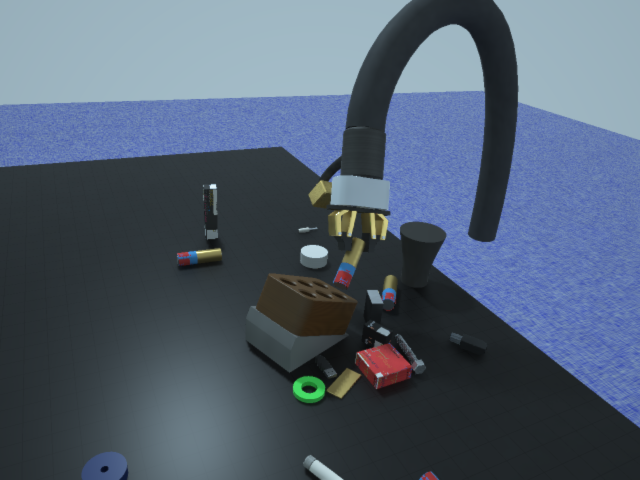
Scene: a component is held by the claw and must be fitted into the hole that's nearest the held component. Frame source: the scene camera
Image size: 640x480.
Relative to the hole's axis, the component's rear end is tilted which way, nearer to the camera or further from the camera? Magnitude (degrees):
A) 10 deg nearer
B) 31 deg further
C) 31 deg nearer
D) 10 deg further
B
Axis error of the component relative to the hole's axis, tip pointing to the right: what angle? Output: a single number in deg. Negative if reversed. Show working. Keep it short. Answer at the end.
Tip at [340, 285]
50 mm back along its center line: [353, 253]
If it were straight, that would be at [354, 251]
The difference has a component of 0.3 px to the right
At about 0.75 px/mm, that's 0.3 / 0.75 = 0.4 mm
Its rear end leans asin(0.4 / 50) = 0° that way
=> 0
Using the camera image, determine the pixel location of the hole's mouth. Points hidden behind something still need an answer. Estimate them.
[339, 295]
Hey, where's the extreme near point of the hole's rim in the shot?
[339, 297]
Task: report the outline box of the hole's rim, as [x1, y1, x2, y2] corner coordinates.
[331, 291, 347, 299]
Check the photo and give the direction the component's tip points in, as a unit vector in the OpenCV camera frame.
[-0.38, 0.84, -0.39]
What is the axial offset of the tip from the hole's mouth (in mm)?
14.4 mm
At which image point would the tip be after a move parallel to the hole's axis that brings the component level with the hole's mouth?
[336, 295]
